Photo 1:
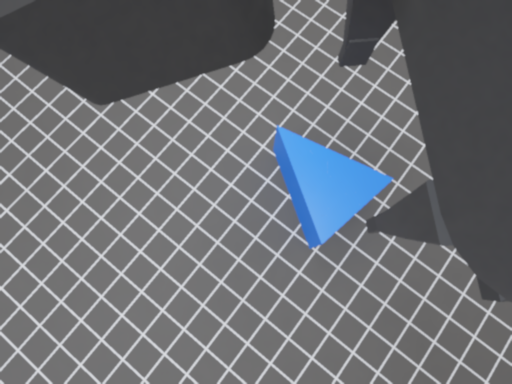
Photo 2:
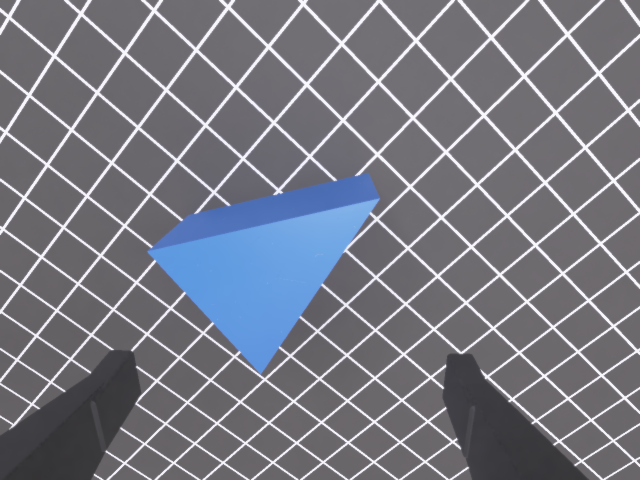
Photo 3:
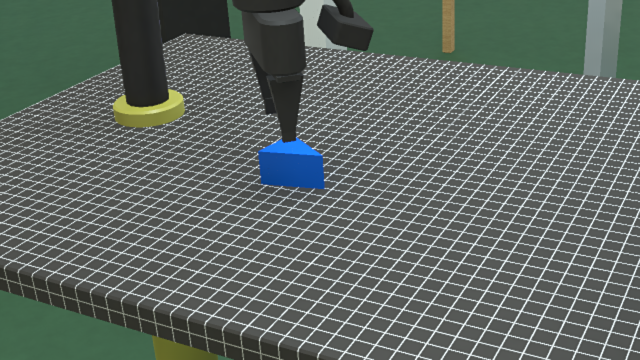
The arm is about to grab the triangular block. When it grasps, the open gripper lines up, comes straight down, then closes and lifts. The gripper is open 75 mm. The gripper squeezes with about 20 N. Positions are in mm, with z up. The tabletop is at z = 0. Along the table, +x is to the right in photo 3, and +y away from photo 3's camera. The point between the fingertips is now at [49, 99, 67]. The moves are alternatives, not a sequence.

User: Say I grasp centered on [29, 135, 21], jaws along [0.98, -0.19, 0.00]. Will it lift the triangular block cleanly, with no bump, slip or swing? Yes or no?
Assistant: No

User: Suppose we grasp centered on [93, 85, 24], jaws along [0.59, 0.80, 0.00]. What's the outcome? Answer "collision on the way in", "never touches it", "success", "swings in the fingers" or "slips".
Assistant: success

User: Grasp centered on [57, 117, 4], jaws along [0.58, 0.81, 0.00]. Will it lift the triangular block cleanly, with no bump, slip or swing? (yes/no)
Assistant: yes
